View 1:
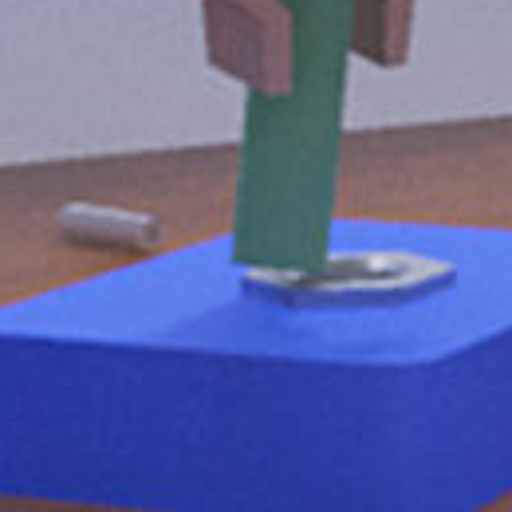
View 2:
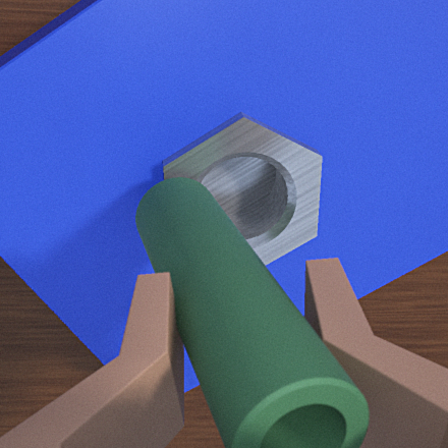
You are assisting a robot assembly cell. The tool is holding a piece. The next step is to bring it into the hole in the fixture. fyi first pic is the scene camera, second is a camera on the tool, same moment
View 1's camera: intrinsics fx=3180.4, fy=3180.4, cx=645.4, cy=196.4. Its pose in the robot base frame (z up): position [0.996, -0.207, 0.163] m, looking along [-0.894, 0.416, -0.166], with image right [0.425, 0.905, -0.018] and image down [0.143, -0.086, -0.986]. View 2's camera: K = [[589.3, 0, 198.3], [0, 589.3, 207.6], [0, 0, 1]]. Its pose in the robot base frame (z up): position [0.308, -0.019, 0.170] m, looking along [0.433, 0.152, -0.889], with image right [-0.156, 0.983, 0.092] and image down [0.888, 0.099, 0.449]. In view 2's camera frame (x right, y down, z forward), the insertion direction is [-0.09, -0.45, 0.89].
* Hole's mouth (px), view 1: [348, 270]
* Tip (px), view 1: [278, 267]
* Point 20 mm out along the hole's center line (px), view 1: [345, 177]
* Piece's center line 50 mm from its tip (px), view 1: [302, 28]
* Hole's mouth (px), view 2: [243, 203]
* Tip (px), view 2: [176, 215]
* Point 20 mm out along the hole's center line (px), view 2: [257, 242]
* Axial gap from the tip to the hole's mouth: 2.9 mm
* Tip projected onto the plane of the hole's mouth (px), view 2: [175, 210]
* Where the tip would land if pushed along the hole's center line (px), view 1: [279, 281]
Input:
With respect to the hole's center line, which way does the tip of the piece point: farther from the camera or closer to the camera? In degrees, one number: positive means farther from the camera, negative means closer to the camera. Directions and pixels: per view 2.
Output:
0
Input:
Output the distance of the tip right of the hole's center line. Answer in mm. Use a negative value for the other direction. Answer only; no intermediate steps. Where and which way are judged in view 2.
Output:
-17.2
